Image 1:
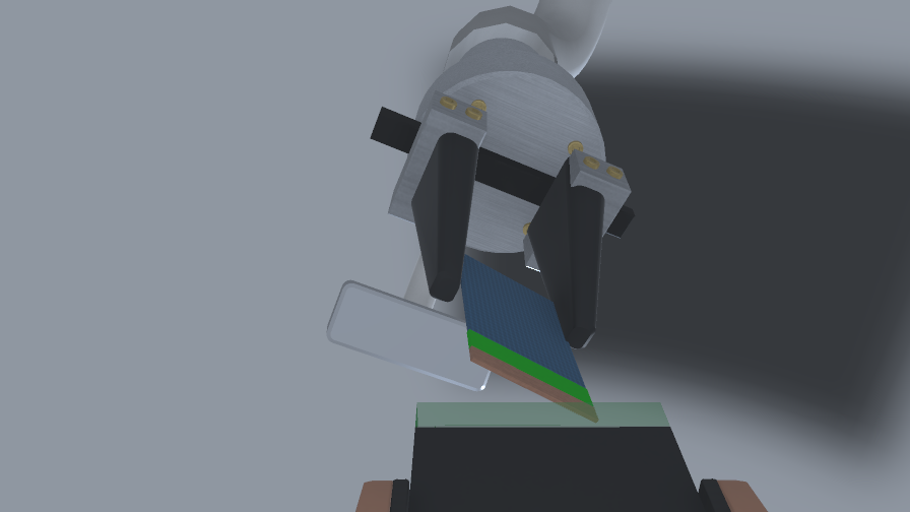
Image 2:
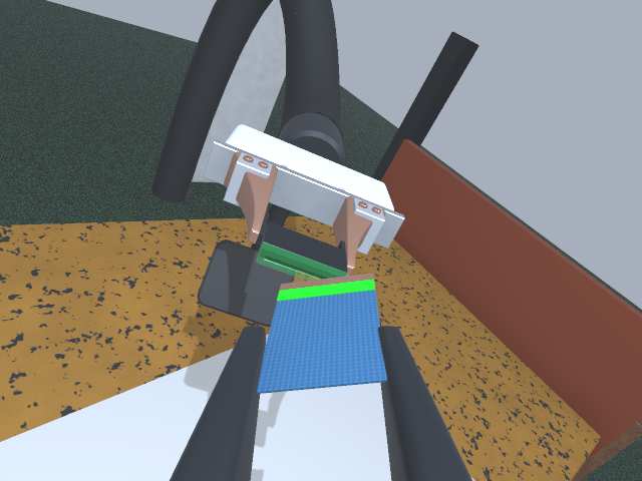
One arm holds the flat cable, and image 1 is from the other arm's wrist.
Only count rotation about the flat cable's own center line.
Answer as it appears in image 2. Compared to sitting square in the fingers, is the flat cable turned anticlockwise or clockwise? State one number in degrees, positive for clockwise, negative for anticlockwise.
-9
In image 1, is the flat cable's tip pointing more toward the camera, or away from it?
Toward
